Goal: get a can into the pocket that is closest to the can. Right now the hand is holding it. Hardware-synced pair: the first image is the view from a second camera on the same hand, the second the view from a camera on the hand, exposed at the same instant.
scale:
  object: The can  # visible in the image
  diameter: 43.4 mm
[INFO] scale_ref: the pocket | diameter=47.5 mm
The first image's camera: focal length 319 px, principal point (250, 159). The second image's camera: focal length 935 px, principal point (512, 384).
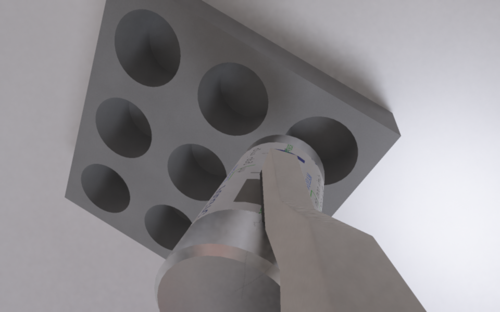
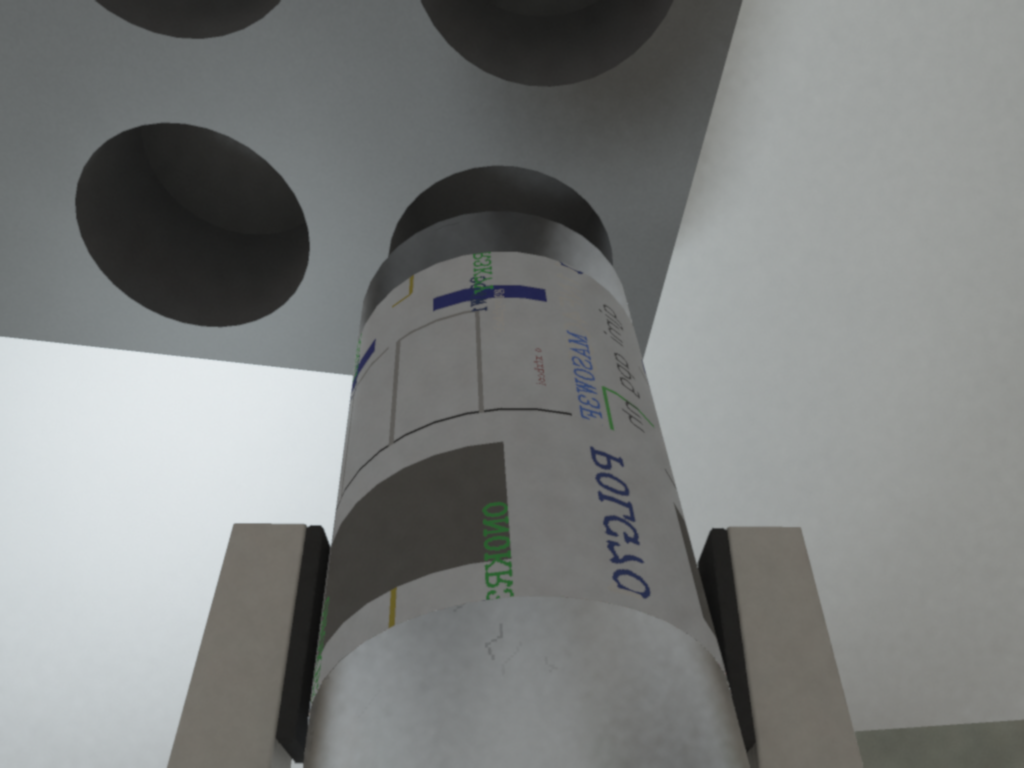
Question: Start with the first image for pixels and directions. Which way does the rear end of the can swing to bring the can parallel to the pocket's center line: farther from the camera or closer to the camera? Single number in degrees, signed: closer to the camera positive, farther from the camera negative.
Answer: -3

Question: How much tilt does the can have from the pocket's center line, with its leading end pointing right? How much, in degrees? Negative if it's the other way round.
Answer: -1

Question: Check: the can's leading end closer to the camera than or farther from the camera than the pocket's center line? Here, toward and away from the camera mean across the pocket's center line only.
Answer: closer

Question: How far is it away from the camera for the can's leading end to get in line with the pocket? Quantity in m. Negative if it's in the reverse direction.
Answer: +0.0022
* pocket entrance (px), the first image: (318, 152)
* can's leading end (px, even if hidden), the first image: (281, 173)
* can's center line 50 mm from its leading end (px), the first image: (260, 228)
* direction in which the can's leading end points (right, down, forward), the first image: [0.25, -0.37, 0.89]
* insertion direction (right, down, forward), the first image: [0.28, -0.42, 0.87]
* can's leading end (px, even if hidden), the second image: (494, 323)
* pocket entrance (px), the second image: (500, 269)
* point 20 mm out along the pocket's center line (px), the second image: (498, 323)
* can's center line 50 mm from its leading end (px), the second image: (510, 558)
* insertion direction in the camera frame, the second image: [0.01, -0.62, 0.79]
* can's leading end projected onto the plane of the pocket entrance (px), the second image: (500, 200)
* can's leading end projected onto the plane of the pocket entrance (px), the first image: (294, 142)
